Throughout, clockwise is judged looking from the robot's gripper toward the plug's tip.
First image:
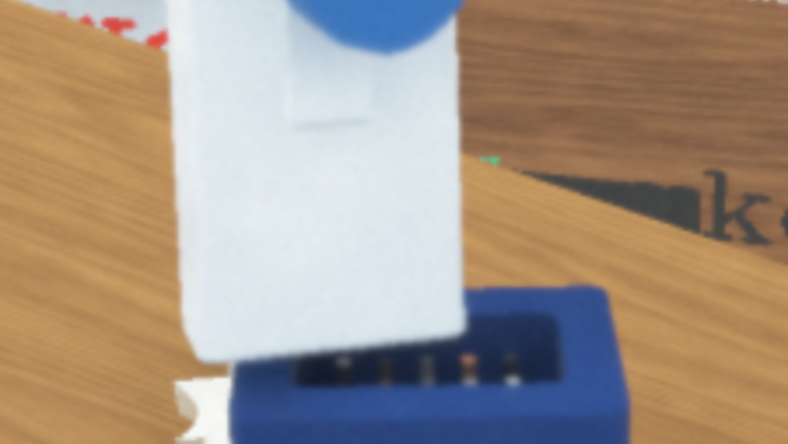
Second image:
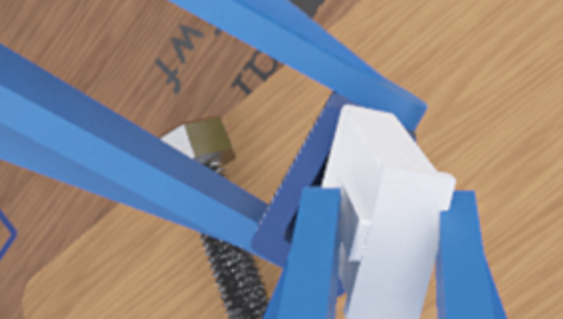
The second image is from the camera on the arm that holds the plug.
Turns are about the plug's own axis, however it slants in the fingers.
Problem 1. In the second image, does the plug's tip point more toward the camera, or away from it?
away
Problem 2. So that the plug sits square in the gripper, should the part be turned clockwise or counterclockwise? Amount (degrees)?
counterclockwise, 13 degrees
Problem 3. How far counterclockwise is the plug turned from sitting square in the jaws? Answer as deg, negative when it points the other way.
-13
